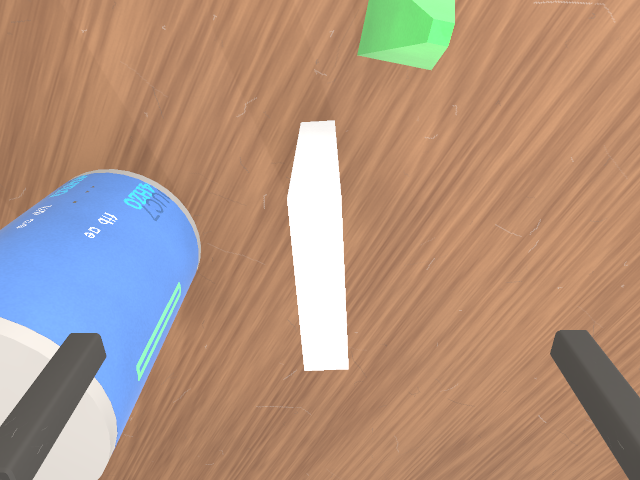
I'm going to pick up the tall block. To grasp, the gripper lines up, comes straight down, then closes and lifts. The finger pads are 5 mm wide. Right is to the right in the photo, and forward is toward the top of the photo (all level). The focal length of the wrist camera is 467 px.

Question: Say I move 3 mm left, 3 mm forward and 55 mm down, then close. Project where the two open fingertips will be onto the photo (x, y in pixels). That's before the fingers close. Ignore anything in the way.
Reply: [161, 227] and [471, 225]

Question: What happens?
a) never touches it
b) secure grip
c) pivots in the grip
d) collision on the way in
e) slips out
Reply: b

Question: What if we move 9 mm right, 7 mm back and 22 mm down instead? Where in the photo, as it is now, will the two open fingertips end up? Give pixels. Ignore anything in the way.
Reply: [176, 311] and [545, 308]

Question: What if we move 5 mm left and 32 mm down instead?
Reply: [133, 272] and [487, 270]

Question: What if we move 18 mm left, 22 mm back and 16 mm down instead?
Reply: [80, 366] and [443, 364]
